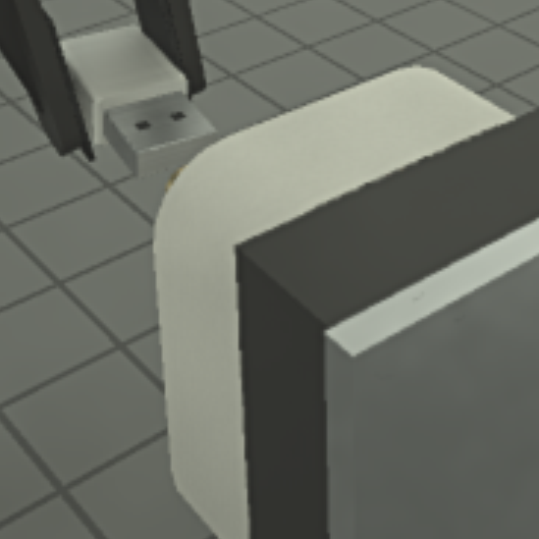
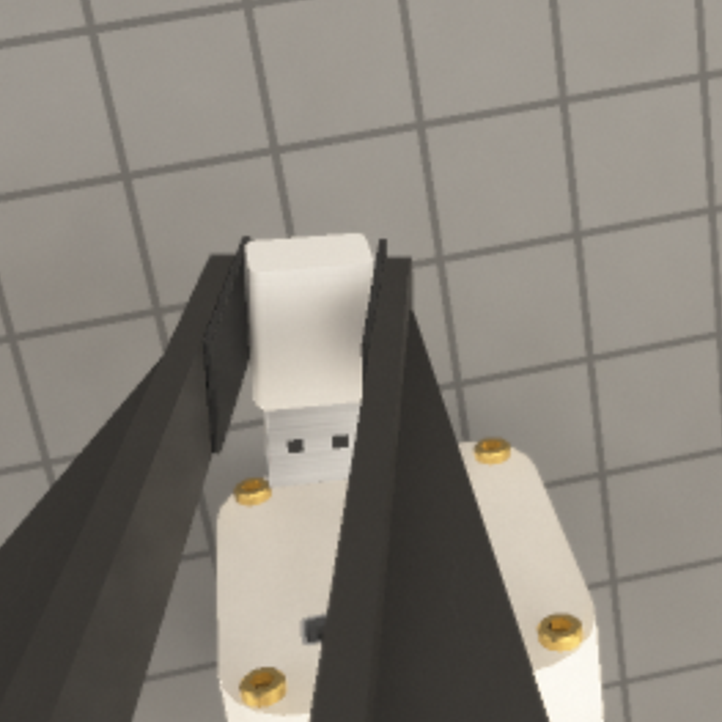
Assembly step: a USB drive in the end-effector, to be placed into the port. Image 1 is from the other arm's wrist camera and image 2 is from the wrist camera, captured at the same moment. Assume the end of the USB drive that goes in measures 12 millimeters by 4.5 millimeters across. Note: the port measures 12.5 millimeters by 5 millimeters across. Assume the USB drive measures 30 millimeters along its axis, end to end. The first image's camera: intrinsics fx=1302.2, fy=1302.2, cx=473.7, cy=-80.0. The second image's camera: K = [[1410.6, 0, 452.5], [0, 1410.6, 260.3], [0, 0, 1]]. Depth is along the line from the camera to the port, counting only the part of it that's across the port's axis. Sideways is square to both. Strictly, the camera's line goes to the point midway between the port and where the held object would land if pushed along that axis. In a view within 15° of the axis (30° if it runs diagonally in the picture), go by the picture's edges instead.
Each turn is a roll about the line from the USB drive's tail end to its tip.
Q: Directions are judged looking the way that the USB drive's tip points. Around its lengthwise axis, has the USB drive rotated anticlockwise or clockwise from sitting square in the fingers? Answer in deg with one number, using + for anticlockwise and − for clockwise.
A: +12.9

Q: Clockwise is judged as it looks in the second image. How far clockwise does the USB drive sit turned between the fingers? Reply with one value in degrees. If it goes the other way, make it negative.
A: -12.9

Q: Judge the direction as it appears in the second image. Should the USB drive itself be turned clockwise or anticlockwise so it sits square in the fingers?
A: Clockwise

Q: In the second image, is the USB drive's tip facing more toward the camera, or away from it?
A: Away

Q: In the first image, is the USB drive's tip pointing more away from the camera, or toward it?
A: Toward
